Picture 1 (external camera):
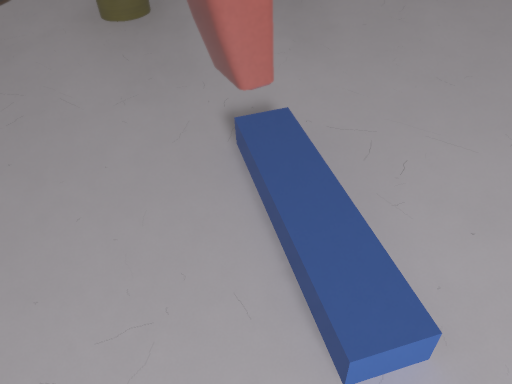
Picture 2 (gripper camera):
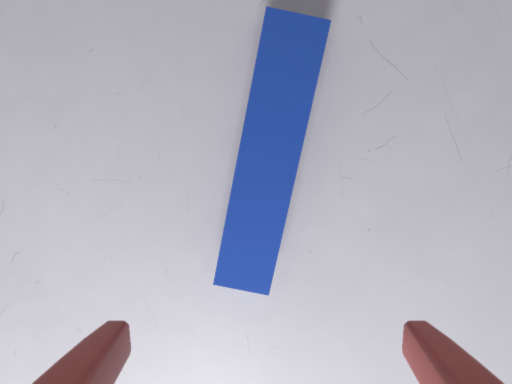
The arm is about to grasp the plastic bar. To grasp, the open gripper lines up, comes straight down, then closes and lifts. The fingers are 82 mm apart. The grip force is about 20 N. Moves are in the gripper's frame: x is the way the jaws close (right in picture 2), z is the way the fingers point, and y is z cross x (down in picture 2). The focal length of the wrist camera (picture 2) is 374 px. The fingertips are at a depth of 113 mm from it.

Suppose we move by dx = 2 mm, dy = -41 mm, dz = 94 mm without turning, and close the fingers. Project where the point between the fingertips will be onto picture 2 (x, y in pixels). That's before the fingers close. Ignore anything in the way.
[267, 160]

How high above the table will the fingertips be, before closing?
8 mm

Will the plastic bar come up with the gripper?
Yes

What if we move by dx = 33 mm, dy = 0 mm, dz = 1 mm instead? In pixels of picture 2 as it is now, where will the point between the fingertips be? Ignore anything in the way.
[374, 335]

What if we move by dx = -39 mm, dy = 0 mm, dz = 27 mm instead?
[159, 295]
